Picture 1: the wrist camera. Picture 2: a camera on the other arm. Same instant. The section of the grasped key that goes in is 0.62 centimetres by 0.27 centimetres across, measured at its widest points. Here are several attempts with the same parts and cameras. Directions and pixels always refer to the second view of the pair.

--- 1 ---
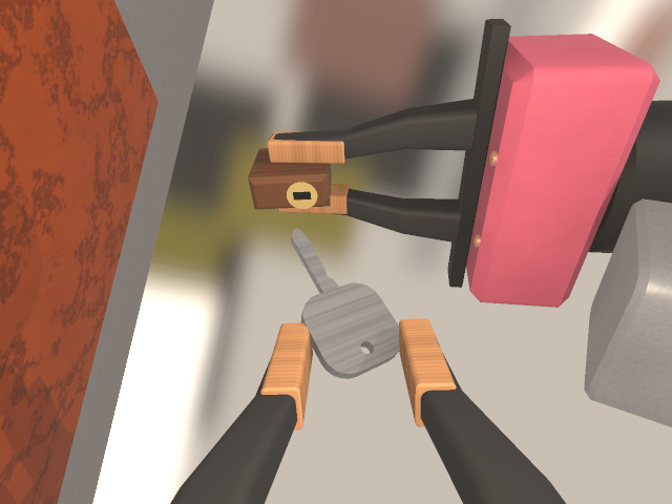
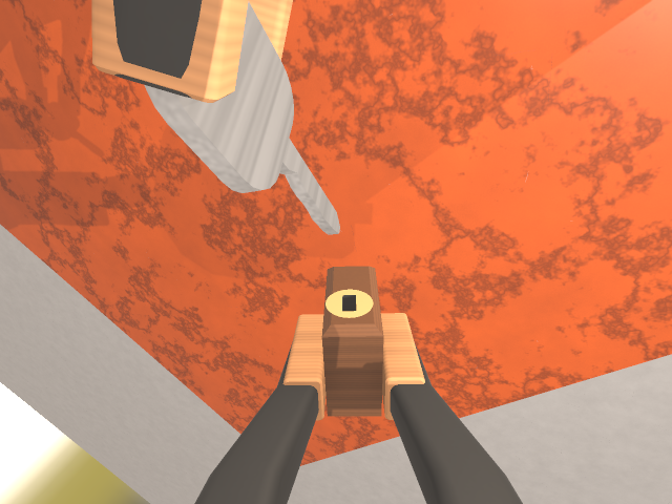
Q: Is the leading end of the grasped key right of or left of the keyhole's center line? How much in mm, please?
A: left, 3.0 mm
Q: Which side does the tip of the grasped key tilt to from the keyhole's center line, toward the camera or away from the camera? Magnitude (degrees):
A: away, 29 degrees
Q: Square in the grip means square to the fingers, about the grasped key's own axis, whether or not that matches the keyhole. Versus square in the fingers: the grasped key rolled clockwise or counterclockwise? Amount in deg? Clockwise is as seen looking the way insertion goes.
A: clockwise, 18 degrees
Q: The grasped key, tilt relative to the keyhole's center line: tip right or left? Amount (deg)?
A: right, 20 degrees
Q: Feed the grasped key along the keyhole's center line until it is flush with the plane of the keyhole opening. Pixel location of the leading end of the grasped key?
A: (337,300)

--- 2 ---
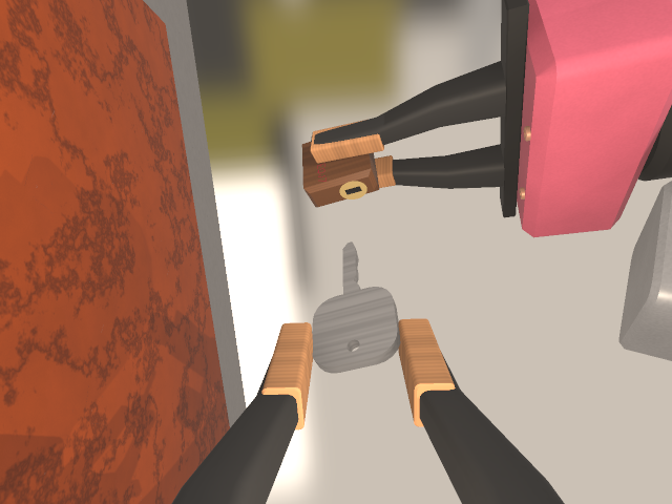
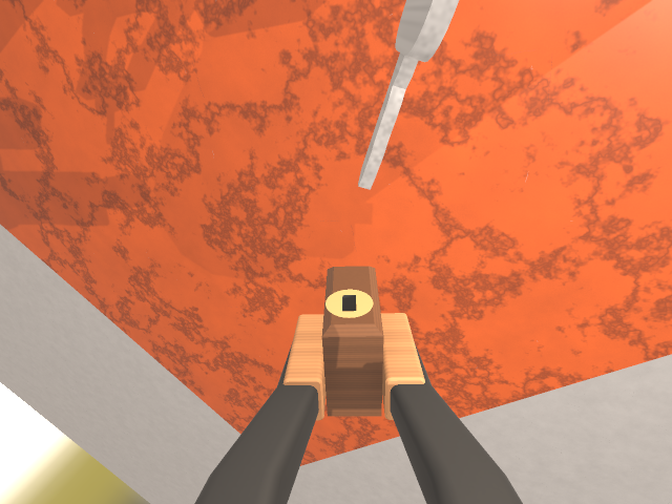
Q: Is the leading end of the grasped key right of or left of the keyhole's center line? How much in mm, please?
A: right, 3.9 mm
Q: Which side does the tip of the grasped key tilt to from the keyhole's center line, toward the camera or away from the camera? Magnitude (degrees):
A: away, 2 degrees
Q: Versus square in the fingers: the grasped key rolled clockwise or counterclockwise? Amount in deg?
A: counterclockwise, 18 degrees
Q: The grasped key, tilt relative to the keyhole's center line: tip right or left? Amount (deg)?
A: left, 18 degrees
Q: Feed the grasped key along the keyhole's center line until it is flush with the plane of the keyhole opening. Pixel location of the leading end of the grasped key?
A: (364,297)

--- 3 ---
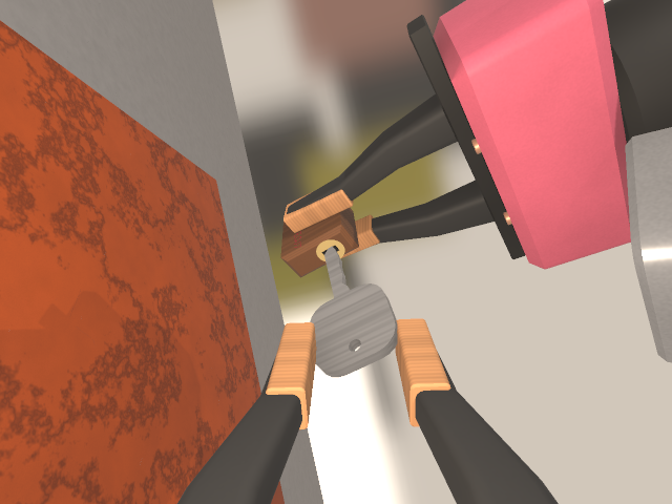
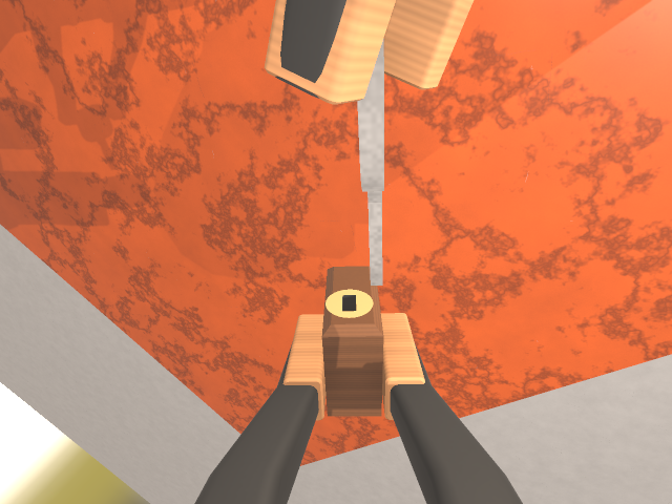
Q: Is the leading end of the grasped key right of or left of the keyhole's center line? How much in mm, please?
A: right, 6.7 mm
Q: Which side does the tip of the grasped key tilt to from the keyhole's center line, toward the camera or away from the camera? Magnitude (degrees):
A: away, 6 degrees
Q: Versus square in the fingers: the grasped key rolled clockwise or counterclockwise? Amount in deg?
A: counterclockwise, 25 degrees
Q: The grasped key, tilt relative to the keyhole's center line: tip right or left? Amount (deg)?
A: right, 2 degrees
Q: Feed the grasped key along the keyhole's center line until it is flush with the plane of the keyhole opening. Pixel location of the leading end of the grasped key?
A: (376,312)

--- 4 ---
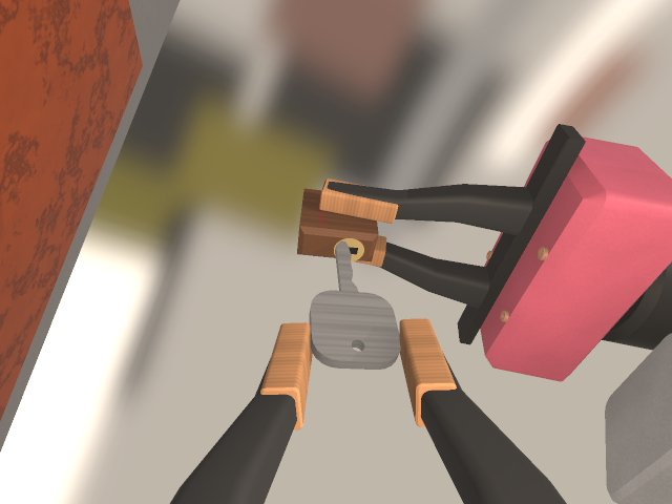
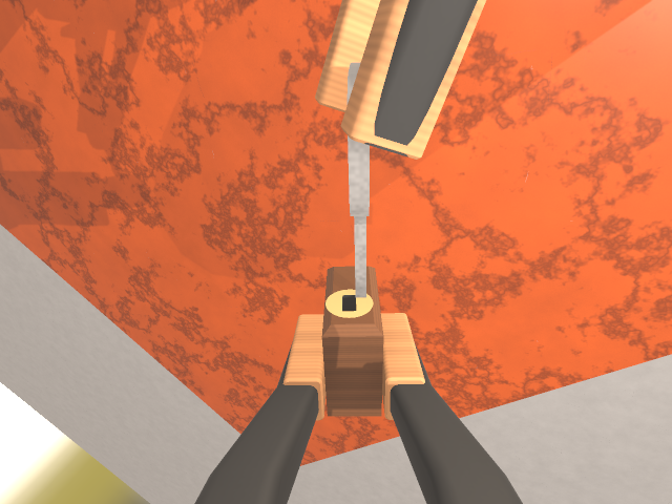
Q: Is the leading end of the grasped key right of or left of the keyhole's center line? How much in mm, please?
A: right, 3.0 mm
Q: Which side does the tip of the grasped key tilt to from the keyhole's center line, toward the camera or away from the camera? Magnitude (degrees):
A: away, 4 degrees
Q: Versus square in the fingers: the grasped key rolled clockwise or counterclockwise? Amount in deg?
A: clockwise, 13 degrees
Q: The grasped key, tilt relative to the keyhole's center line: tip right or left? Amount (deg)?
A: 0 degrees
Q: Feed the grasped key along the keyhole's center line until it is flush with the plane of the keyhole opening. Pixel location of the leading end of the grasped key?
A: (360,296)

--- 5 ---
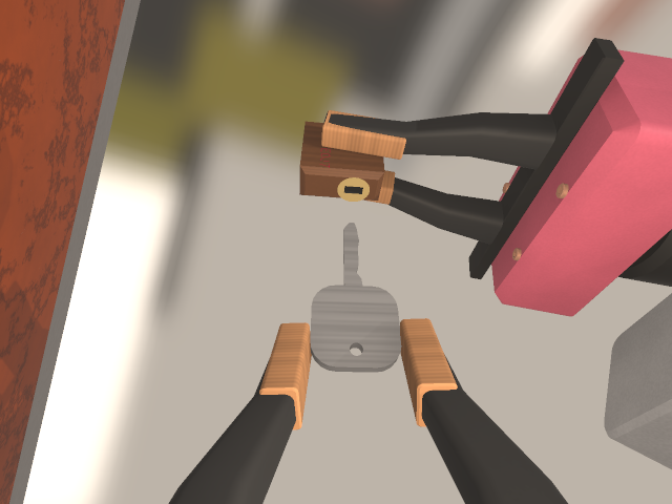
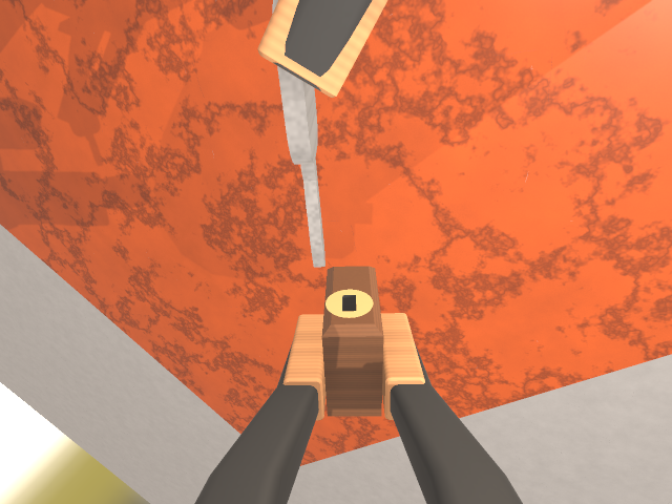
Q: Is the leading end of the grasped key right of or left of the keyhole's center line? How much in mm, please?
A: left, 6.9 mm
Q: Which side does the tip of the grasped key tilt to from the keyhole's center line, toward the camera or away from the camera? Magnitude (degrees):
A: away, 1 degree
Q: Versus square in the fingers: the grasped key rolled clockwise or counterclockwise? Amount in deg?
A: clockwise, 7 degrees
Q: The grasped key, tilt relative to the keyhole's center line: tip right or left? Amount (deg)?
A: right, 2 degrees
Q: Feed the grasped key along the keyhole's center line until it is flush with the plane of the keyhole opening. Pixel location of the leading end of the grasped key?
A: (322,303)

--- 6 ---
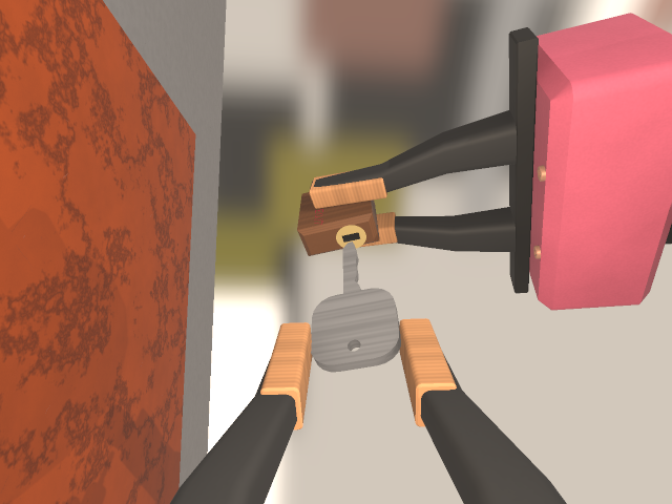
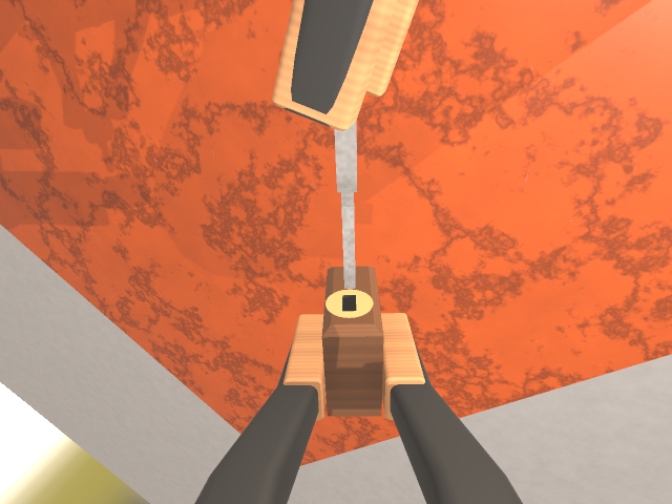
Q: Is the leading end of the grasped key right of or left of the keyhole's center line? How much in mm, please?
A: right, 0.3 mm
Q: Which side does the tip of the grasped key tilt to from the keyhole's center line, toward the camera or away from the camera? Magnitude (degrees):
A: 0 degrees
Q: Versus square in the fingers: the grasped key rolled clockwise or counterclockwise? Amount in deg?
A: counterclockwise, 13 degrees
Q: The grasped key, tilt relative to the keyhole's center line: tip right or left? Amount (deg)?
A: 0 degrees
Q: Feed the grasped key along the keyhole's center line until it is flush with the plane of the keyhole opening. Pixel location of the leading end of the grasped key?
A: (350,302)
